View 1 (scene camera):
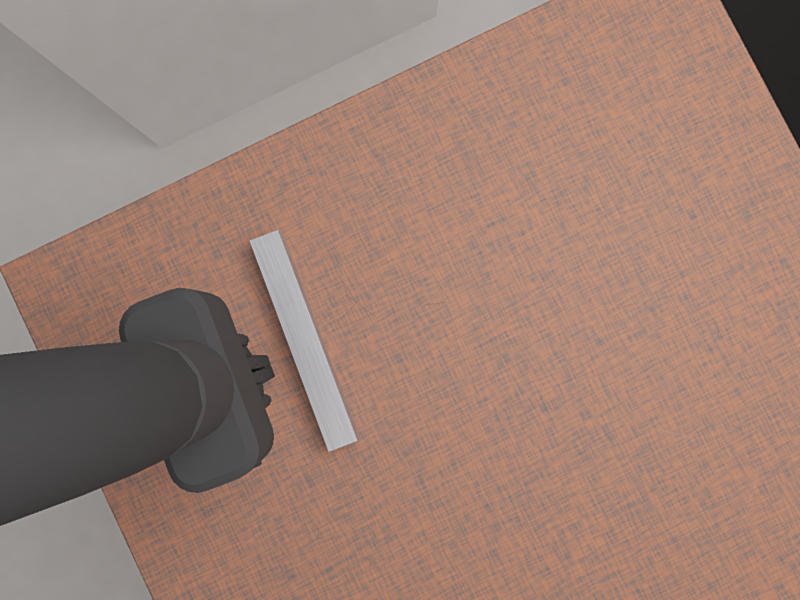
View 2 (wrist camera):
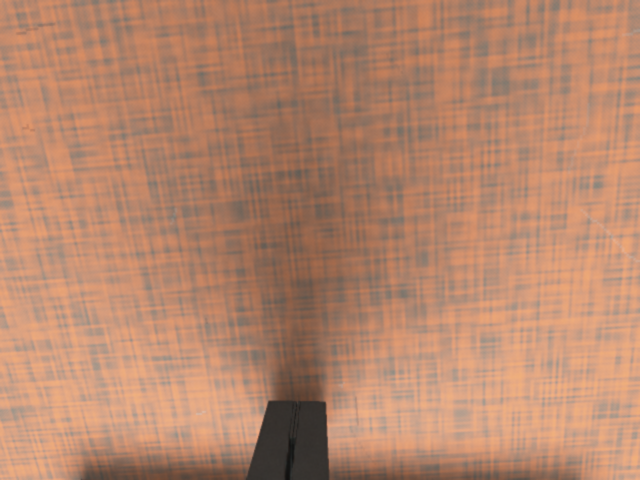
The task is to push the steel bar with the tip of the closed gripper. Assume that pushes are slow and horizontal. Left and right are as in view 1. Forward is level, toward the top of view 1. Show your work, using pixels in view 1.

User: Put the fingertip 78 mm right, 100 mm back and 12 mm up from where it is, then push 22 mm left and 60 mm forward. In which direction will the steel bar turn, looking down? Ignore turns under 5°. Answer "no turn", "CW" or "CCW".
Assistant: Center of mass: [305, 339]
Path: [365, 512] to [335, 426]
The line of the push goes through the center of mass.
That leaves almost no lever to turn it.
Answer: no turn
